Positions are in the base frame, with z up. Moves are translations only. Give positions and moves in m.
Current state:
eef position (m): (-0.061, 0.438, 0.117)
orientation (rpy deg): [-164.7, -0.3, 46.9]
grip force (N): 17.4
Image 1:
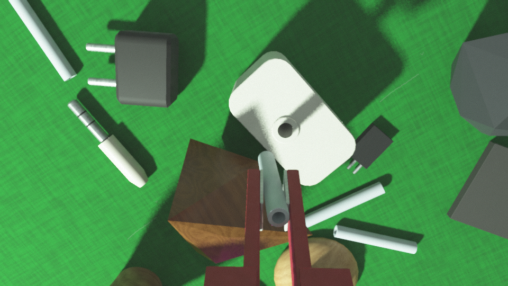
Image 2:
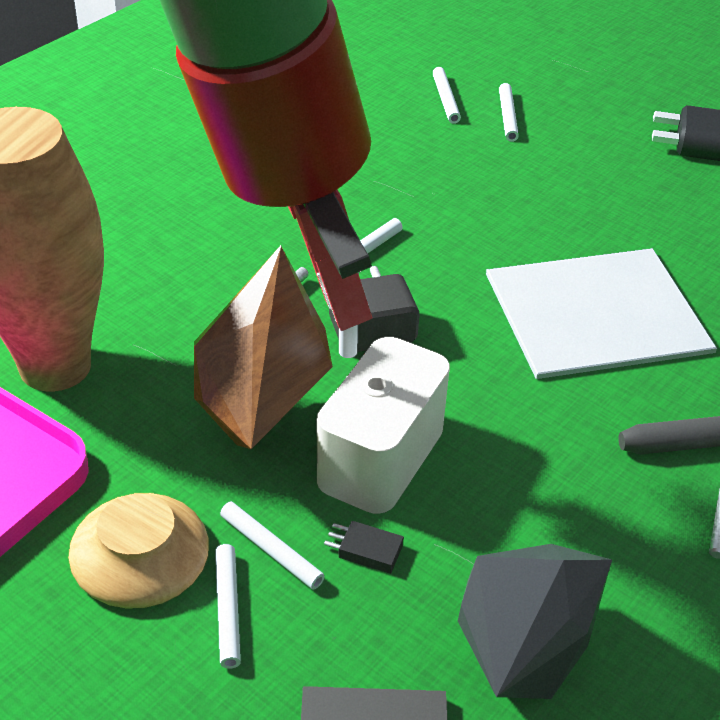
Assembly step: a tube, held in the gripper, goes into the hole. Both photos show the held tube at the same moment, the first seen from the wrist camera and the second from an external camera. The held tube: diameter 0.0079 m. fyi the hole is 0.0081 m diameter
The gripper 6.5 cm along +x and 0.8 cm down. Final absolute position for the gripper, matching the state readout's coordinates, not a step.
(0.004, 0.438, 0.109)
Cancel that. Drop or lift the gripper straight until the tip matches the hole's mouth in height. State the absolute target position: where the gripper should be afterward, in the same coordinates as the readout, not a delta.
(-0.061, 0.438, 0.104)
